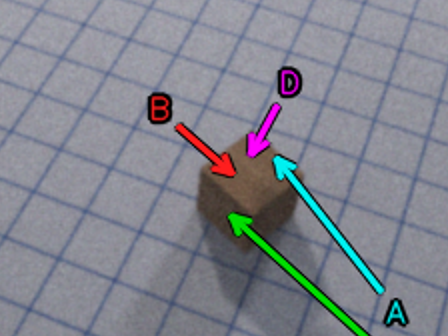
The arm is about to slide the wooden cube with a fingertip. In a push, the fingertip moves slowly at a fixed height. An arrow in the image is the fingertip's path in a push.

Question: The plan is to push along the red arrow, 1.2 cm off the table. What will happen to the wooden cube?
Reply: It slides along with almost no turn.
